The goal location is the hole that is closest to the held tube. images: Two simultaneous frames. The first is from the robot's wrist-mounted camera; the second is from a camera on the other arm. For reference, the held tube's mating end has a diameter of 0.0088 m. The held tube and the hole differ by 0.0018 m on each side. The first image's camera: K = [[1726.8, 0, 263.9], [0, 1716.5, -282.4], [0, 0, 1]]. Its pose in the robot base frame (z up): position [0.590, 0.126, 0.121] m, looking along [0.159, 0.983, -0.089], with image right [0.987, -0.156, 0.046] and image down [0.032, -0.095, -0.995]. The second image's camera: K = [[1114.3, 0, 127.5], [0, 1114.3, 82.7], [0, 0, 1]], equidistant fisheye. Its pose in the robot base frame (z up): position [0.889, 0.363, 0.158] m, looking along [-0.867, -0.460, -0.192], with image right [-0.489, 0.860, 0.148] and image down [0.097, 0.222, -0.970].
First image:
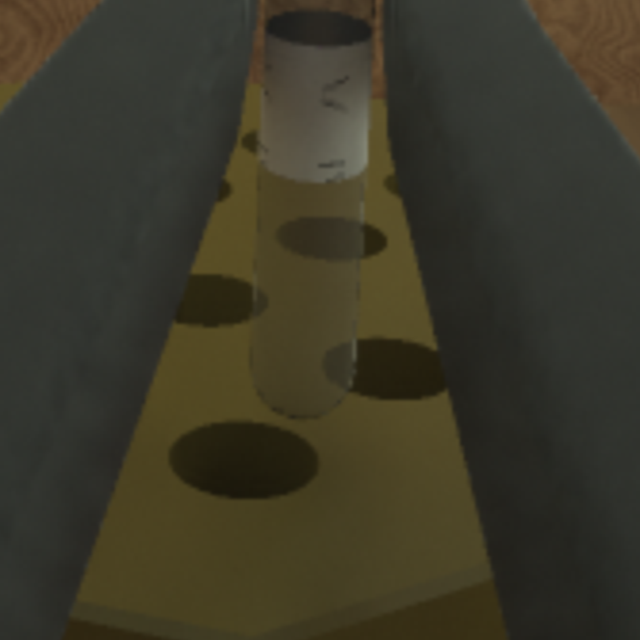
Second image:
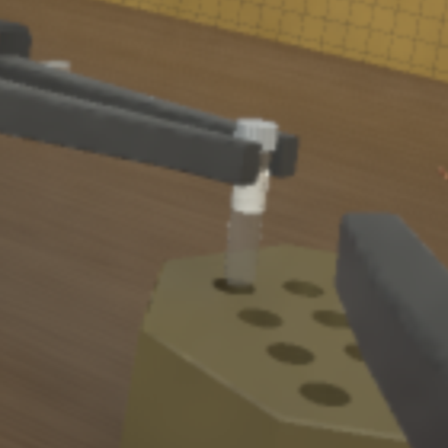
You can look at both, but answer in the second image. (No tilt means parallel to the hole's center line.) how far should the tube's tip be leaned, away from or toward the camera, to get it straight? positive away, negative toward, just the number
+2°
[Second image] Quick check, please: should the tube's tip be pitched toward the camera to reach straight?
No
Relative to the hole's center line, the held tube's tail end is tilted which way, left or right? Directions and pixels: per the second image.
left
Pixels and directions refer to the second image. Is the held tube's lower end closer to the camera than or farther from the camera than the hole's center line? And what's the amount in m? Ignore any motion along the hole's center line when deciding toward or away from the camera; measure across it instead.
closer, 0.006 m
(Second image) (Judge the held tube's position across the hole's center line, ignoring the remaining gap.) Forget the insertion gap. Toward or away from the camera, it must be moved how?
Away from the camera
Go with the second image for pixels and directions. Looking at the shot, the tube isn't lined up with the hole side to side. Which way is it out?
Right
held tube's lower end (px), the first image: [299, 411]
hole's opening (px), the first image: [243, 458]
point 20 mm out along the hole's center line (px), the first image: [255, 222]
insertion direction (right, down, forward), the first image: [-0.05, 0.99, 0.09]
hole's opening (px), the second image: [233, 286]
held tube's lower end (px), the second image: [238, 287]
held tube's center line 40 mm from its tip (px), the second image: [255, 145]
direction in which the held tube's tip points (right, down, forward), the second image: [-0.09, 0.98, 0.15]
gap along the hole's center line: 0.002 m
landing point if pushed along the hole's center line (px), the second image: [236, 294]
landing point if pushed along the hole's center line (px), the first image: [298, 436]
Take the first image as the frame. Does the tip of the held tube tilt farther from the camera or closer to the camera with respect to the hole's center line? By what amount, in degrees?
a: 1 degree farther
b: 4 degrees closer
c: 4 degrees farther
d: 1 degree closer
c
